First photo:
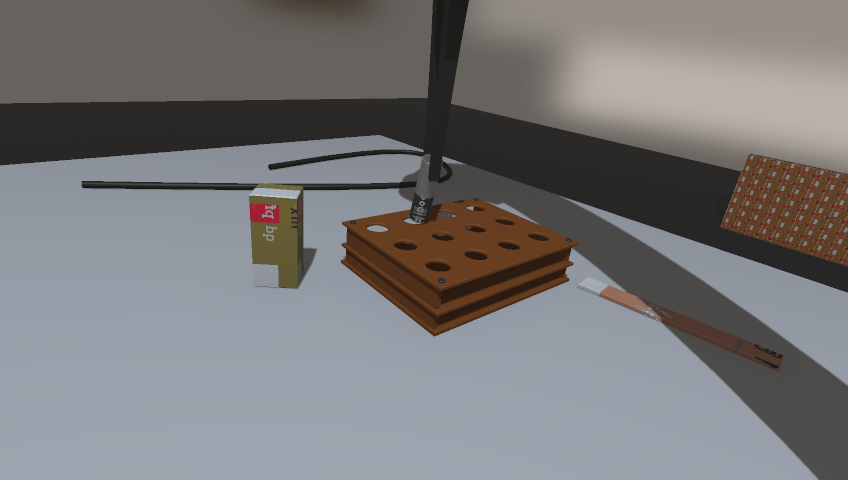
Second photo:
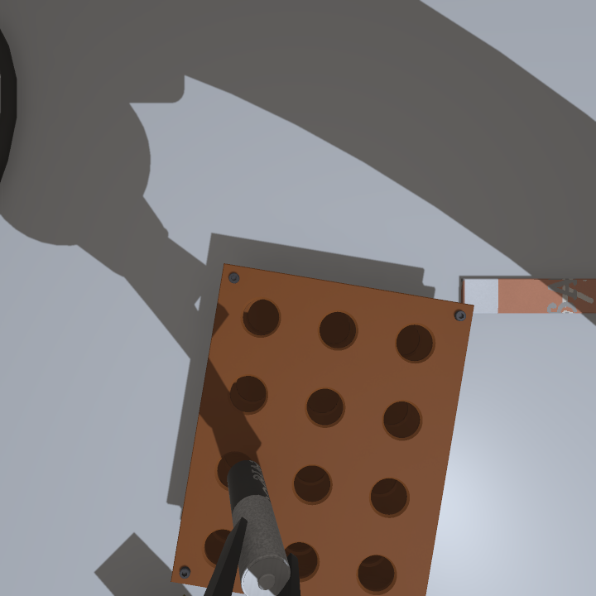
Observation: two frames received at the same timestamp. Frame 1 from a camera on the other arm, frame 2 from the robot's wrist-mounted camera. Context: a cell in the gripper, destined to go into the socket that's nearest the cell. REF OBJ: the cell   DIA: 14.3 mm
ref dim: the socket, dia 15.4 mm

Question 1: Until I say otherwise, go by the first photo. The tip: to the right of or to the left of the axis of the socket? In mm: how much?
Right, 3.3 mm
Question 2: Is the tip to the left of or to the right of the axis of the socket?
Right
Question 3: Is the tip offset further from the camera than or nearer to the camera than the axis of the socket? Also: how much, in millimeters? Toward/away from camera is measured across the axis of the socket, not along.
Nearer, 3.1 mm
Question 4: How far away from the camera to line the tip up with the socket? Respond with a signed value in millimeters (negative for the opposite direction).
3.1
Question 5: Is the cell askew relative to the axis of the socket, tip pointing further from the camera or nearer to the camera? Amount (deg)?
Further, 16 degrees
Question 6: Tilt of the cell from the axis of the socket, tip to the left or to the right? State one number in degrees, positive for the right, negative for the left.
-6
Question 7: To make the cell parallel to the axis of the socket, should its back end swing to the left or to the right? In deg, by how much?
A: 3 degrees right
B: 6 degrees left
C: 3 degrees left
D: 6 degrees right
B
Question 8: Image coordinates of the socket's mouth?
(414, 219)
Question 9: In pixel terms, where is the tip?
(418, 217)
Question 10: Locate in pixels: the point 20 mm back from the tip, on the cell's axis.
(424, 195)
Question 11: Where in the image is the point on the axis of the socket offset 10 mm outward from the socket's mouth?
(415, 207)
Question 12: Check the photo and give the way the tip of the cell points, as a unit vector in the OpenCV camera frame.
[-0.20, 0.75, 0.63]
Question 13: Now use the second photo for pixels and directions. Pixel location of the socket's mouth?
(234, 471)
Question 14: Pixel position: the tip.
(244, 475)
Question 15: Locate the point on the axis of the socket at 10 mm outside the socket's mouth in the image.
(230, 483)
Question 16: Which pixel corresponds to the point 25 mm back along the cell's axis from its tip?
(253, 518)
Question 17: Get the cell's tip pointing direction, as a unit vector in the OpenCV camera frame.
[-0.25, -0.14, 0.96]
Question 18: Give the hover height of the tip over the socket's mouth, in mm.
3.2 mm
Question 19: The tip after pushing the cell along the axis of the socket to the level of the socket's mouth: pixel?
(245, 472)
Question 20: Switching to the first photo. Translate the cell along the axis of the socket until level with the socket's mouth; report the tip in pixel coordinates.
(418, 221)
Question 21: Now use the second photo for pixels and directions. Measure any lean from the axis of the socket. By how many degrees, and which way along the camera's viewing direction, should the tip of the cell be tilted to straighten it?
3° away from the camera
